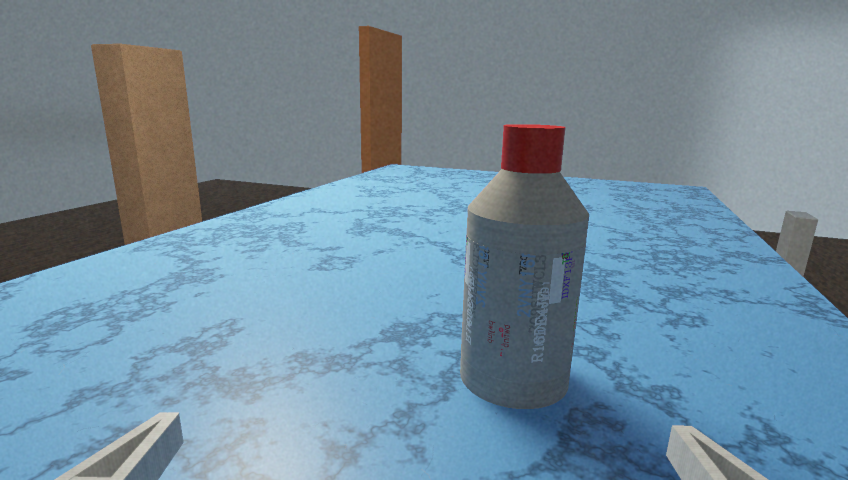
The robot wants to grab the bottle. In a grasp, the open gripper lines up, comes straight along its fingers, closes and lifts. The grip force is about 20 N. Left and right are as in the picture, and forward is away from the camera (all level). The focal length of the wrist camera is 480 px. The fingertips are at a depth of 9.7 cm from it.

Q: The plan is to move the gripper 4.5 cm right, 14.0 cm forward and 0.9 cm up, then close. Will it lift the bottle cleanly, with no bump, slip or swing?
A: Yes

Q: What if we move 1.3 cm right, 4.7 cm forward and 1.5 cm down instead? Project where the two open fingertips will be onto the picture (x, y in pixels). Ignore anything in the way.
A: (302, 367) and (627, 375)
